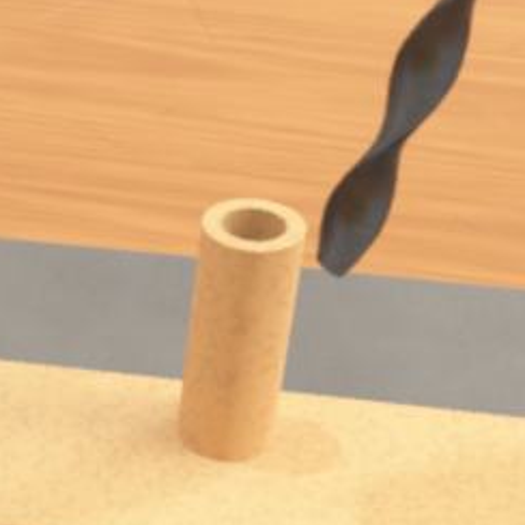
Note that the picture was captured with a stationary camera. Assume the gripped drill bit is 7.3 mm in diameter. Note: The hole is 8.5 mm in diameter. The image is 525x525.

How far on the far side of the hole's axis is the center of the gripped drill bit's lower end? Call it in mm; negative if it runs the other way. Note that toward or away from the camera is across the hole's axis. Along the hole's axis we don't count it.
-15.8

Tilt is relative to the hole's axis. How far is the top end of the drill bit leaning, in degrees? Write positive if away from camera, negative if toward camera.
+15°
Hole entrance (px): (254, 224)
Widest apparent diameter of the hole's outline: 67 px
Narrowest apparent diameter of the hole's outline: 33 px
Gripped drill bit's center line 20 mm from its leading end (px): (405, 109)
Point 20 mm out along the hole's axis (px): (274, 81)
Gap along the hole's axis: 4.7 mm
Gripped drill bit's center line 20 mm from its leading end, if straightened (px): (356, 113)
